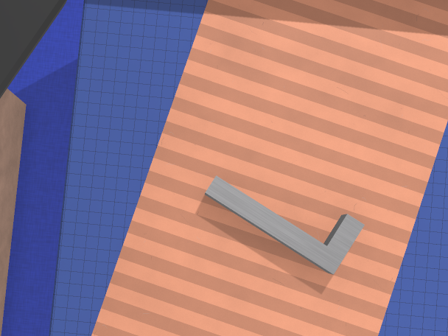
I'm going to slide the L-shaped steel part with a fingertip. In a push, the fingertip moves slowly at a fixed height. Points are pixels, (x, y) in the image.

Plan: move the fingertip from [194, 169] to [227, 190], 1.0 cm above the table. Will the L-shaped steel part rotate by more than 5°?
No
